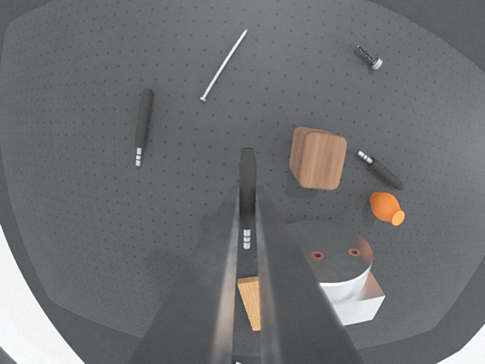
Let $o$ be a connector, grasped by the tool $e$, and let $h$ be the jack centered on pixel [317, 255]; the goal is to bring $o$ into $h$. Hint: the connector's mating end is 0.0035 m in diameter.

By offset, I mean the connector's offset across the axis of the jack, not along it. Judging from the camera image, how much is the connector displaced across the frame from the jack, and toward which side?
40.8 mm toward the left
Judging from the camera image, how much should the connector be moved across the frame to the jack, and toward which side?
40.8 mm toward the right
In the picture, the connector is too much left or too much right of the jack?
Too much left
